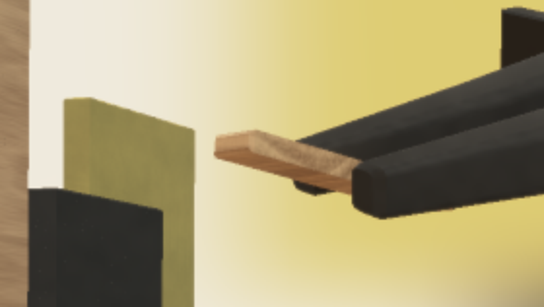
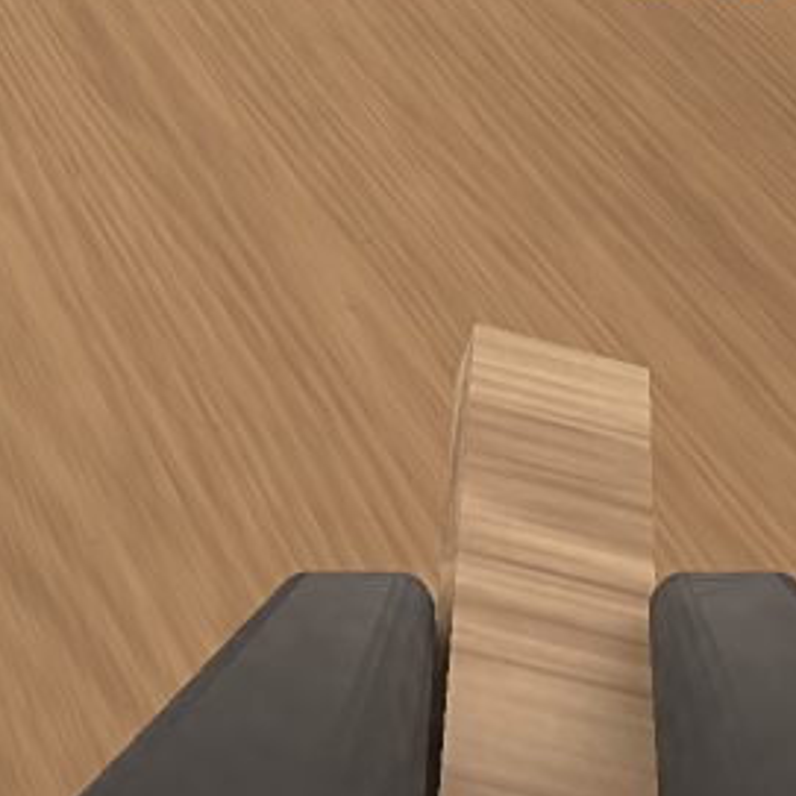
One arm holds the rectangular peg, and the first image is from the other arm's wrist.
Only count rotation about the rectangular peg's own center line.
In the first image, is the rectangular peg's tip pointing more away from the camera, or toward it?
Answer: toward
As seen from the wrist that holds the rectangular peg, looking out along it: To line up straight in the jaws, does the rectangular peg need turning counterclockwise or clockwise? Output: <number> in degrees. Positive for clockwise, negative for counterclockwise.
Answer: -17
